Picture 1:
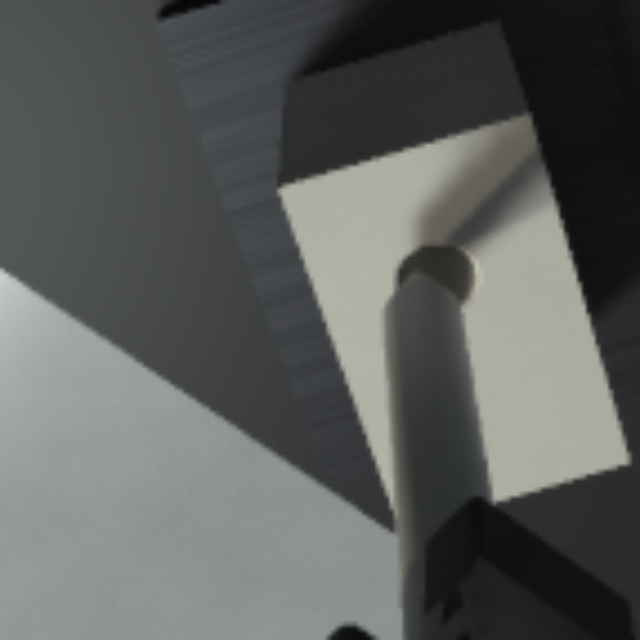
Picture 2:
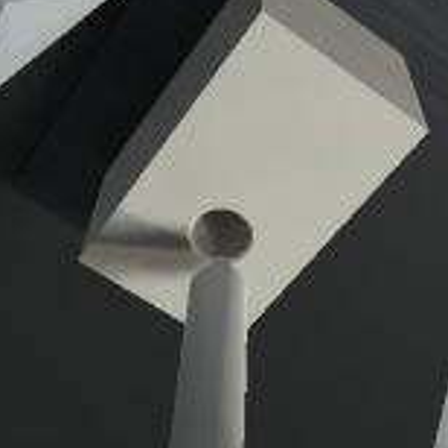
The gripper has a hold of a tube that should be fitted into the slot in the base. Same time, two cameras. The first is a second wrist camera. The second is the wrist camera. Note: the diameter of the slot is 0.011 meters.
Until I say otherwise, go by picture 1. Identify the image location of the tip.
(417, 279)

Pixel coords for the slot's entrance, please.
(437, 281)

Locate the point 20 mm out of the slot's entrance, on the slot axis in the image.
(449, 365)

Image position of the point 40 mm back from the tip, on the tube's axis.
(440, 471)

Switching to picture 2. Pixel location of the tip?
(220, 262)

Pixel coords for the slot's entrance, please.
(220, 236)

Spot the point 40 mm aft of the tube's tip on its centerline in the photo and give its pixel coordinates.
(209, 407)

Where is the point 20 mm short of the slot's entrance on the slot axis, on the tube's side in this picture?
(215, 298)

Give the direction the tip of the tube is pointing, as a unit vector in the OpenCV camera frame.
[0.06, -0.56, 0.83]

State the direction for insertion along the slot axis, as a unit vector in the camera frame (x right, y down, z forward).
[0.06, -0.56, 0.83]

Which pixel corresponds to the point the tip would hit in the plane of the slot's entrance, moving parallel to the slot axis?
(221, 253)

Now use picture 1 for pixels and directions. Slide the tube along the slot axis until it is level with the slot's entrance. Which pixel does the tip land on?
(416, 268)

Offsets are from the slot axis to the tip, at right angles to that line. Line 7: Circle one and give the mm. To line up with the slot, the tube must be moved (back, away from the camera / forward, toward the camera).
Back, away from the camera, 2 mm

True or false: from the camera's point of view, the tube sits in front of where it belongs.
True

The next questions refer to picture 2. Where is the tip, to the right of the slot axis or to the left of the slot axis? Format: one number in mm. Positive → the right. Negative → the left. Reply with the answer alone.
0
